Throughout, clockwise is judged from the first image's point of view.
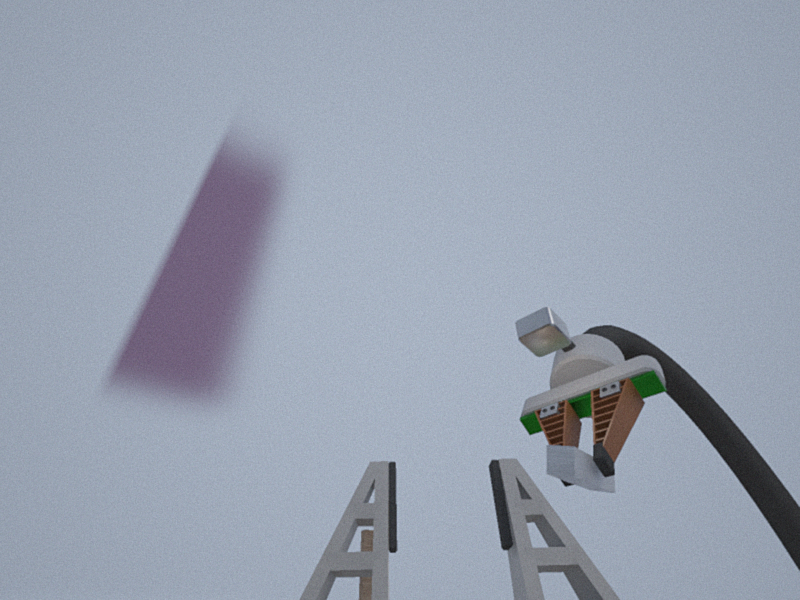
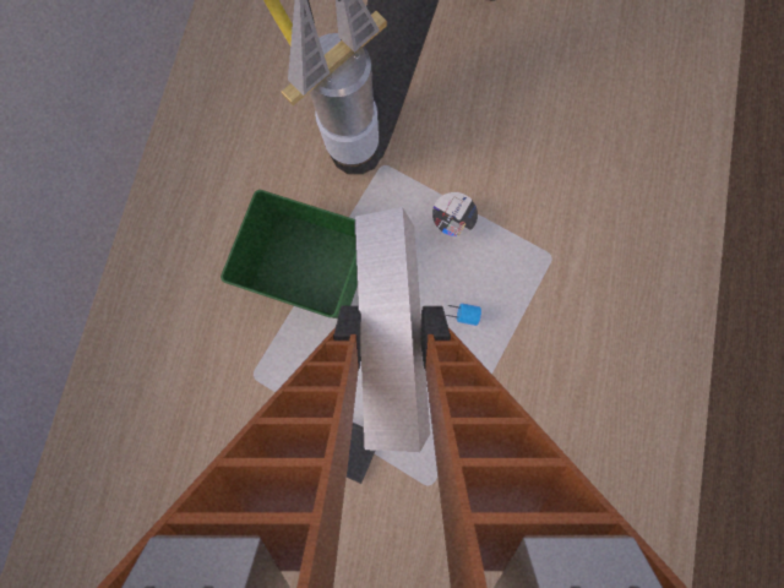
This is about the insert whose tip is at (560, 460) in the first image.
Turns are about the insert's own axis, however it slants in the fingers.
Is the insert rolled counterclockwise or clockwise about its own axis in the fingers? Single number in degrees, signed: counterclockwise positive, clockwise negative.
-18

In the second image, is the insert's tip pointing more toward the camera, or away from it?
Away
